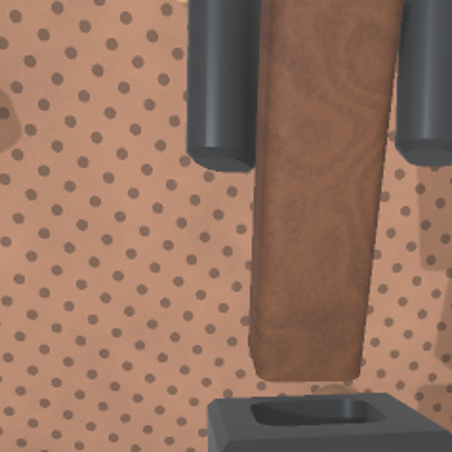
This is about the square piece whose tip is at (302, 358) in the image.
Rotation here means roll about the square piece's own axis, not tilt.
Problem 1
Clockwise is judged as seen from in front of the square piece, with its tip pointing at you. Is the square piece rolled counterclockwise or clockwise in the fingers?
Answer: Clockwise

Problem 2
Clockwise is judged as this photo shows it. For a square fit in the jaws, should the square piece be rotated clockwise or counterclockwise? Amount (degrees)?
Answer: Clockwise, 27 degrees

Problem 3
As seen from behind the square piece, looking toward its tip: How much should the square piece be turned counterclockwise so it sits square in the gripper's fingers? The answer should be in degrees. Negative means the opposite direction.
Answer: -27

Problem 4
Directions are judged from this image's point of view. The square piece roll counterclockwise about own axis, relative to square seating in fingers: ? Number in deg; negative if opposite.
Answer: 27
